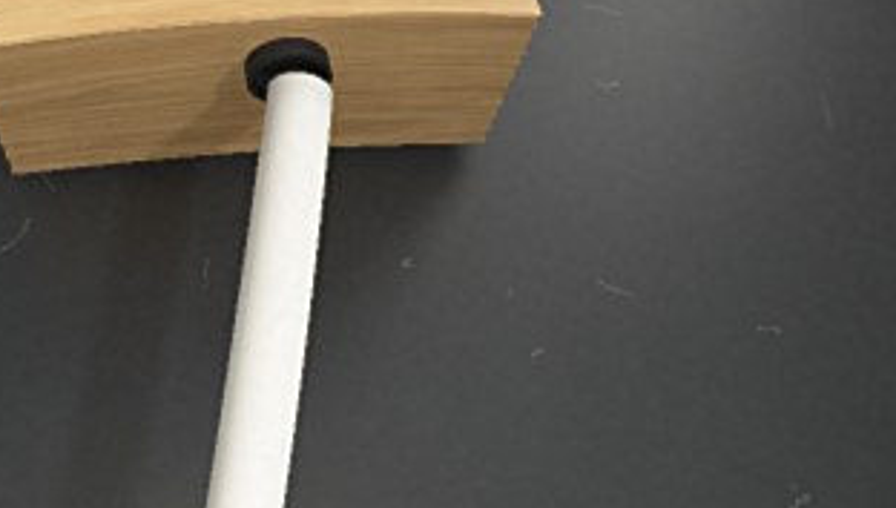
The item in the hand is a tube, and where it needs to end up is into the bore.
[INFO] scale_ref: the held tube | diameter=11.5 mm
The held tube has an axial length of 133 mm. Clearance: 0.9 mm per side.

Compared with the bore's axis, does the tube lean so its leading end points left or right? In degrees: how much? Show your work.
Leading end at (300, 92)
50 mm back along its center line: (267, 351)
If it were straight, that would be at (340, 355)
The difference has a component of 71.0 px left
At about 6.34 px/mm, that's 71.0 / 6.34 = 11.2 mm
Its tail end leans asin(11.2 / 50) = 13° that way, so its leading end points right
Answer: Right, 13°
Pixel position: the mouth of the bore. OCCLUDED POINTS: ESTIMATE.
(289, 80)
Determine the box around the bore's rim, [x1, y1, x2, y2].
[253, 58, 325, 100]
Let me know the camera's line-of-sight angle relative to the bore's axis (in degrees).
55°
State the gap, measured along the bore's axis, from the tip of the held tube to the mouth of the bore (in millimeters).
3.0 mm
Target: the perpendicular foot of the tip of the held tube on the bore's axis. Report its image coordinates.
(291, 93)
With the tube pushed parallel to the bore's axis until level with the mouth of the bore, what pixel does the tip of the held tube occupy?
(298, 78)
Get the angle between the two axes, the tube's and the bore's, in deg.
13°
